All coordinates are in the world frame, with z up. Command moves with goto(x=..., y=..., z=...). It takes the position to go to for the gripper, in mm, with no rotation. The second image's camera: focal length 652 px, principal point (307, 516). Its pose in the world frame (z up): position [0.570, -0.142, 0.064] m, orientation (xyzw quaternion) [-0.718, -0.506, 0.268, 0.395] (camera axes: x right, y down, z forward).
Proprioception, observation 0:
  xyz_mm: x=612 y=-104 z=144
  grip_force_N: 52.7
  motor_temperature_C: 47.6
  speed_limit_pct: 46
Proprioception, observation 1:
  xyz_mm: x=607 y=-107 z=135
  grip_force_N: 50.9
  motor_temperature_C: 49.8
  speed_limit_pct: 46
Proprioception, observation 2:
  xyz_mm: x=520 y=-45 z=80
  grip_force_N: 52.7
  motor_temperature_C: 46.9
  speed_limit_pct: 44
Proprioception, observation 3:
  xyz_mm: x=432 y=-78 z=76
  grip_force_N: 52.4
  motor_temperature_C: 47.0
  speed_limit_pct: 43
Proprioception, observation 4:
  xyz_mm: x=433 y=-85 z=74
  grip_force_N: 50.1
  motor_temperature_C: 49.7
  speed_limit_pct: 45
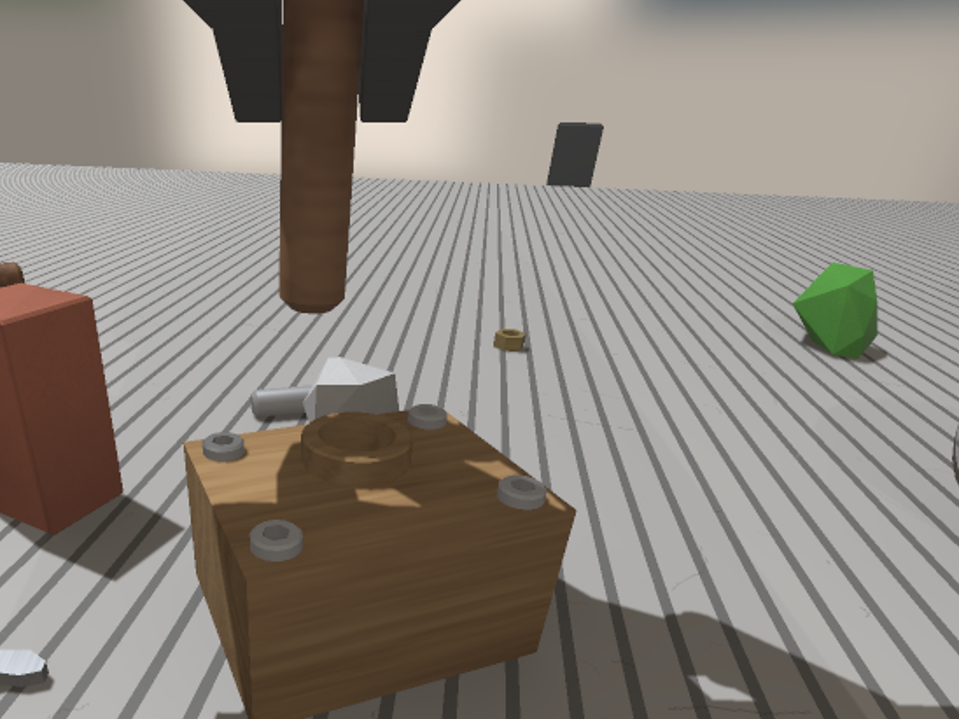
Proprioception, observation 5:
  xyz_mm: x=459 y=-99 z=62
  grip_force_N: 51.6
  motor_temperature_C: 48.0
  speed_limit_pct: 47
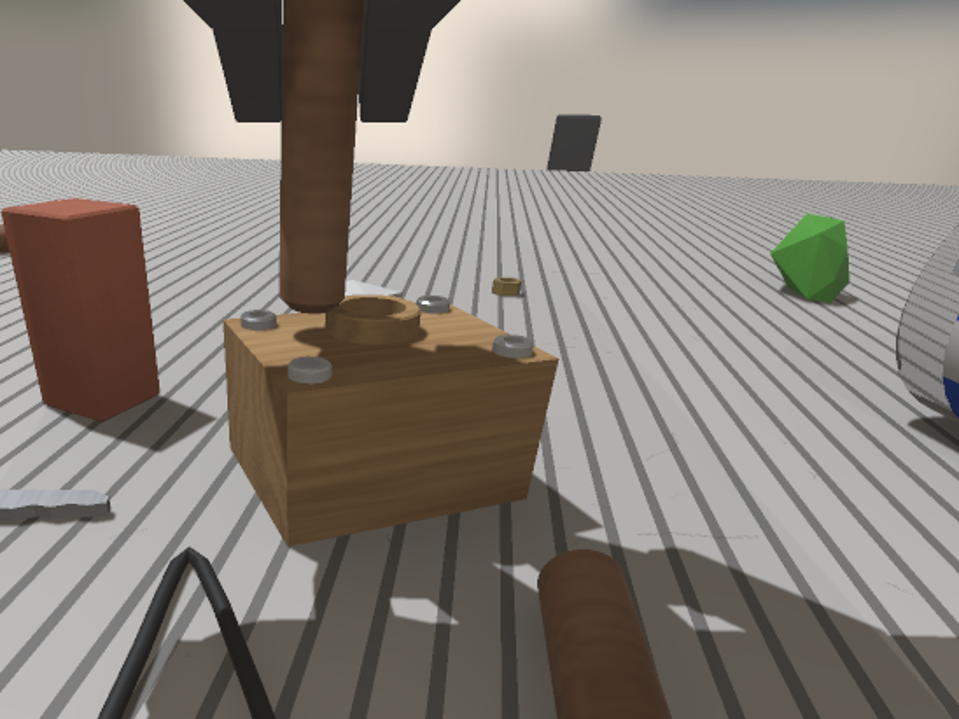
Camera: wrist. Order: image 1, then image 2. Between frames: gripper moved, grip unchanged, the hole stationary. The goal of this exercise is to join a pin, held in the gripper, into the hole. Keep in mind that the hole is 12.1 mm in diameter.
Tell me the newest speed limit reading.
47%
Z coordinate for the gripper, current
62 mm
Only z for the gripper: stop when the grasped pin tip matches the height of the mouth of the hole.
goto(x=459, y=-99, z=62)
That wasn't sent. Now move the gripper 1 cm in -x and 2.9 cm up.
goto(x=449, y=-99, z=91)
